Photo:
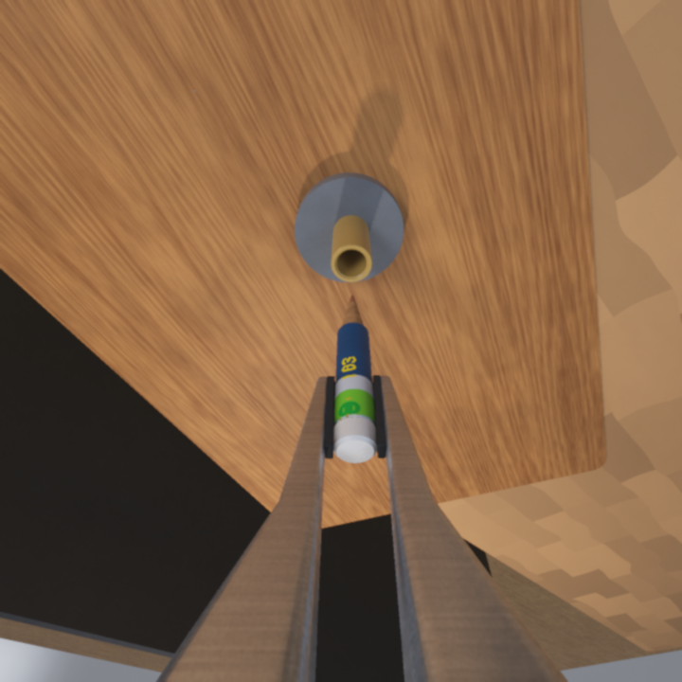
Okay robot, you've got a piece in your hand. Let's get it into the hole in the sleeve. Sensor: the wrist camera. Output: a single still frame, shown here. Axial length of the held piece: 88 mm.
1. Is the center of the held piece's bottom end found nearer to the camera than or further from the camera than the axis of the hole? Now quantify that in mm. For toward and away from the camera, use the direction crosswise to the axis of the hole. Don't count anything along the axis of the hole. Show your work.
Leading end at [352, 296], hole at [351, 264]
Gap along the axis ≈ 35.2 mm
Pushed straight in, it lands at [351, 262]
Its miss has a component of 2.2 px nearer to the camera
Scale that way ≈ 1.65 px/mm
Offset = 2.2 / 1.65 = 1.3 mm
Answer: Nearer, 1.3 mm
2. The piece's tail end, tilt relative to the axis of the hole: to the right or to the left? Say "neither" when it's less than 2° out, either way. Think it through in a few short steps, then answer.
Leading end at [352, 296]
50 mm back along its center line: [353, 366]
If it were straight, that would be at [353, 366]
The difference has a component of 0.1 px to the left
At about 2.66 px/mm, that's 0.1 / 2.66 = 0.0 mm
Its tail end leans asin(0.0 / 50) = 0° that way
Answer: neither
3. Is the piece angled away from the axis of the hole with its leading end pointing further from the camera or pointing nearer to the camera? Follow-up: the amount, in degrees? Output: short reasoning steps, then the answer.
Leading end at [352, 296]
50 mm back along its center line: [353, 366]
If it were straight, that would be at [353, 366]
The difference has a component of 0.0 px nearer to the camera
At about 1.98 px/mm, that's 0.0 / 1.98 = 0.0 mm
Its tail end leans asin(0.0 / 50) = 0° that way
Answer: 0°
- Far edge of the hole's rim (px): [351, 277]
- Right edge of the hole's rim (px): [366, 263]
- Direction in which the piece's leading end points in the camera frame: [0.01, -0.62, 0.79]
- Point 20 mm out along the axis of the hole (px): [351, 282]
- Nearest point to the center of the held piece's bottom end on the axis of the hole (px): [352, 298]
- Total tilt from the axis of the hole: 0°
